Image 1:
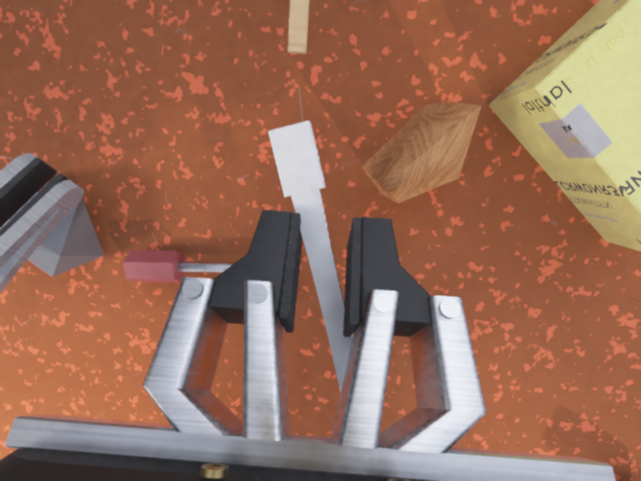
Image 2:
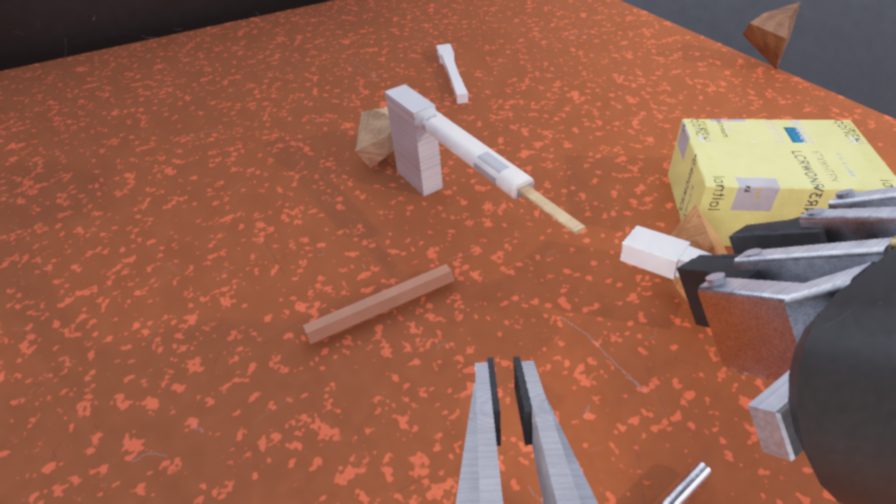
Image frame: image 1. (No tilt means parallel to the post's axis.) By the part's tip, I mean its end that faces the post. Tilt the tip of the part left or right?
Right
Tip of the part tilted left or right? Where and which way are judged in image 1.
Left
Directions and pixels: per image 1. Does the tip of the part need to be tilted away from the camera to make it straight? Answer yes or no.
no
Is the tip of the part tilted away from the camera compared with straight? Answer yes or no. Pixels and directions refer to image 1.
yes
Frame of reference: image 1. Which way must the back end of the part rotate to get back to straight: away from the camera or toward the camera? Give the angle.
Away from the camera, 7°
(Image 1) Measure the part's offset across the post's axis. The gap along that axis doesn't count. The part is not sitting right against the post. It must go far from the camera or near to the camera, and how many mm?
Far from the camera, by 8.9 mm.
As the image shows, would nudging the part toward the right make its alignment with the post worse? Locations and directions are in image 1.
No
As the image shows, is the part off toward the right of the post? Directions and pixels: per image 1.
No
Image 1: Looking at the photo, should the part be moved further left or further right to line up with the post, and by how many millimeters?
Further right, 0.8 mm
